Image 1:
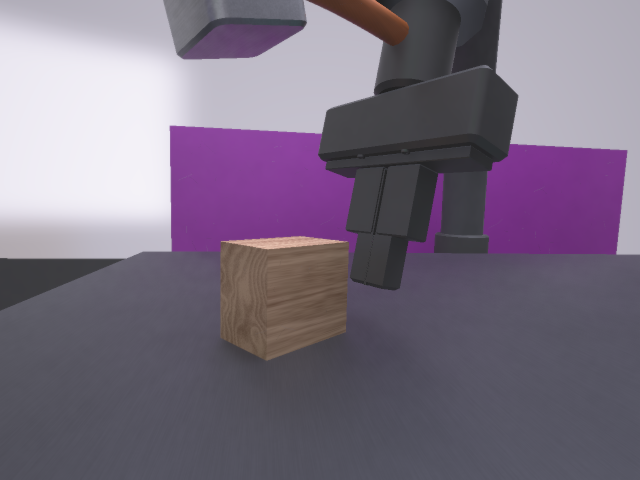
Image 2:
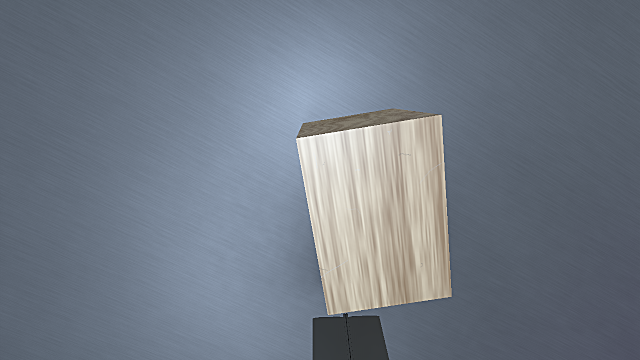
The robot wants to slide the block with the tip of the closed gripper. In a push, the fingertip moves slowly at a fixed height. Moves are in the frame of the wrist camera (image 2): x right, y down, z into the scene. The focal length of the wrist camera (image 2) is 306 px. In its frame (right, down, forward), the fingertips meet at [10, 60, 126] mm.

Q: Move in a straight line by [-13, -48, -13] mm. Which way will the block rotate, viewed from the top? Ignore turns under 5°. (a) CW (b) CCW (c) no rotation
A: a

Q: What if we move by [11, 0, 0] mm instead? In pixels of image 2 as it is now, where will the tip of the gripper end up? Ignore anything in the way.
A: [371, 326]

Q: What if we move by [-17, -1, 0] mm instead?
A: [303, 323]

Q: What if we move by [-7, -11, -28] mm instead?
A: [331, 333]

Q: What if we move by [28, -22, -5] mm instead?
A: [417, 275]
